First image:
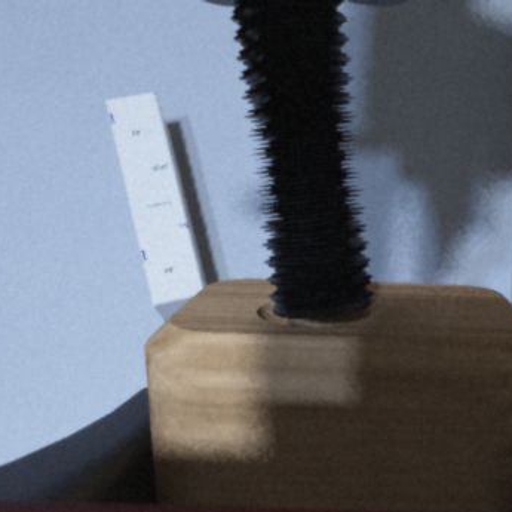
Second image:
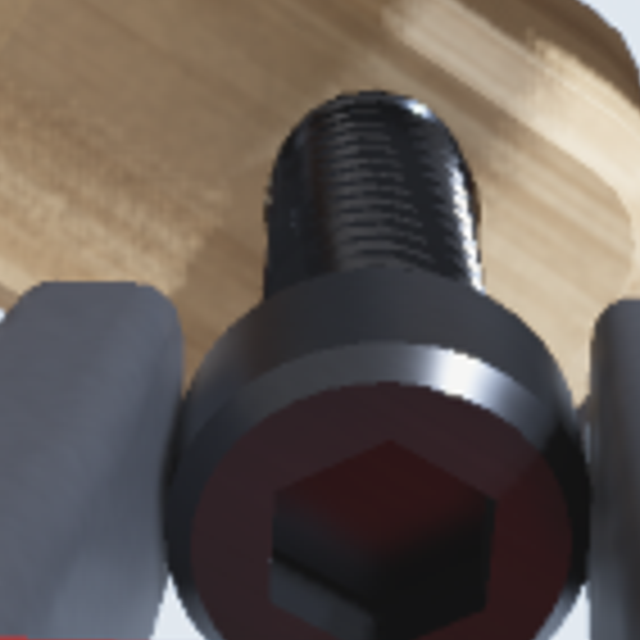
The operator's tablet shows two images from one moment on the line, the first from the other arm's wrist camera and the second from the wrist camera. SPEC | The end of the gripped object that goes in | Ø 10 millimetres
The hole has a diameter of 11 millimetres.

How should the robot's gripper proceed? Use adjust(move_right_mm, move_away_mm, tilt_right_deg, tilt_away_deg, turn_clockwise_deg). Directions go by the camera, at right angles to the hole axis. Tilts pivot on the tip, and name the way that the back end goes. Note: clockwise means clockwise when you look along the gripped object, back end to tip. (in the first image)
adjust(-0.9, 1.7, 7, -4, 0)
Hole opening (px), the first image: [314, 311]
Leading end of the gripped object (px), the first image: [323, 308]
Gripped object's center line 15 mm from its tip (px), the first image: [304, 143]
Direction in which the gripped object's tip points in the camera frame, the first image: [0.09, 0.96, 0.26]
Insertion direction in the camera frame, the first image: [-0.03, 0.95, 0.31]
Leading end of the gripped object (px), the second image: [371, 179]
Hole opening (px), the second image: [372, 212]
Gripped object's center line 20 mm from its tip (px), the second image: [376, 360]
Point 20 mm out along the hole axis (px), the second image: [343, 348]
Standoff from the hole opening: 0.08 cm
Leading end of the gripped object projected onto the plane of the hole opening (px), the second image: [372, 175]
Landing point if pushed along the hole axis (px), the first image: [323, 315]
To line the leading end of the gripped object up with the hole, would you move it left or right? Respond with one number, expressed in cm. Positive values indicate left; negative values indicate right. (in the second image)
-0.04
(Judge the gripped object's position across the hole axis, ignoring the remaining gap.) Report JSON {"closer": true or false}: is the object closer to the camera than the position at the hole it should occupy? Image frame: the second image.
{"closer": true}
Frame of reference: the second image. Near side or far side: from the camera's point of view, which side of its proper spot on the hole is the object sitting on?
Near side
